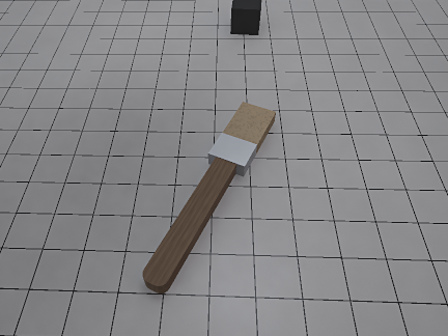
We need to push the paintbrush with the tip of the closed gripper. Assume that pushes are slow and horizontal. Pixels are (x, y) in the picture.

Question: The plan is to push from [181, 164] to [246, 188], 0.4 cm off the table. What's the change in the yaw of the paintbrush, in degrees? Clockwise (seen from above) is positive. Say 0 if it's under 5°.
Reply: -22
